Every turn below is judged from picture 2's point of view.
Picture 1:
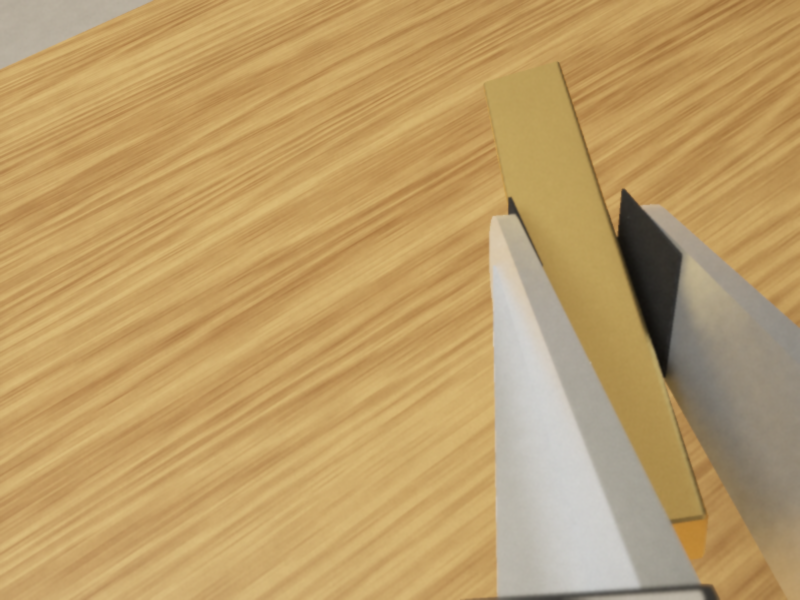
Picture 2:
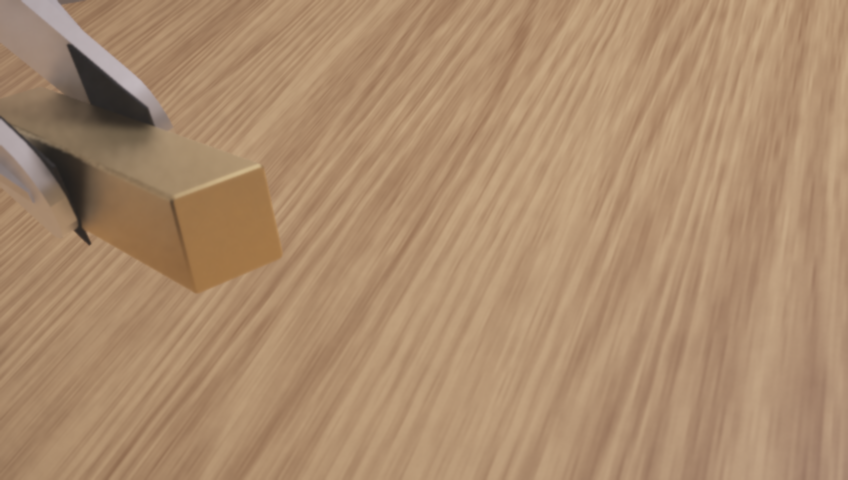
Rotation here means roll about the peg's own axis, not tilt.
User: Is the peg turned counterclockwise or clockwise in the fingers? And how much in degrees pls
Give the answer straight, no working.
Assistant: clockwise, 14°
